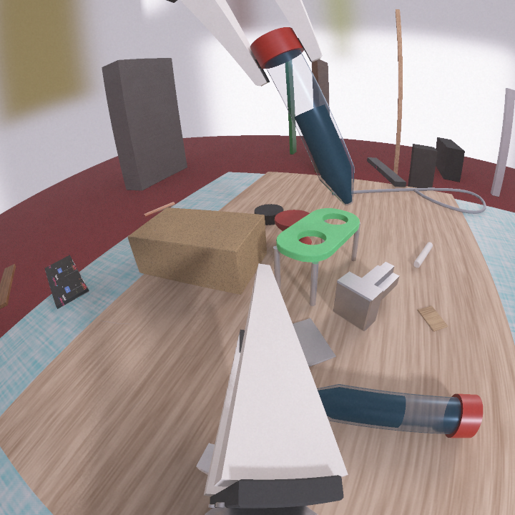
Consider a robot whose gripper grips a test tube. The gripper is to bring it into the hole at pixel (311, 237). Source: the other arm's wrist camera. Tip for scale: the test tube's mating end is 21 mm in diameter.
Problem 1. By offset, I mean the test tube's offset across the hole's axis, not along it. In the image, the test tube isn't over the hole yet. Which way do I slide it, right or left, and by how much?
Left, 23.1 mm
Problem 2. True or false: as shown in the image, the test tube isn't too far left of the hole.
True
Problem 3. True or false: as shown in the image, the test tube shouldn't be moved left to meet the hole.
False
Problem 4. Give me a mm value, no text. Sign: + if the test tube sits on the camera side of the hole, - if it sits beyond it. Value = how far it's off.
37.9
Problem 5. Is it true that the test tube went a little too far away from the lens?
No
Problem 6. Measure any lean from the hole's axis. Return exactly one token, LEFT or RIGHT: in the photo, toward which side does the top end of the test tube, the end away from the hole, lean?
LEFT
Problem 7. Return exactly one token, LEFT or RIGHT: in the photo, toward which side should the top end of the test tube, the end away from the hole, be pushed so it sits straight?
RIGHT
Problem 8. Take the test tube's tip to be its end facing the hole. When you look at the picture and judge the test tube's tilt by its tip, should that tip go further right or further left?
The tip should go further left.
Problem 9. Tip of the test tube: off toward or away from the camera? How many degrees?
Toward, 5°
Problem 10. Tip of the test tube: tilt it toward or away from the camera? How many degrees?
Away, 5°
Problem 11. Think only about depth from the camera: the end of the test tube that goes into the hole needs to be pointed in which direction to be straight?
Away from the camera
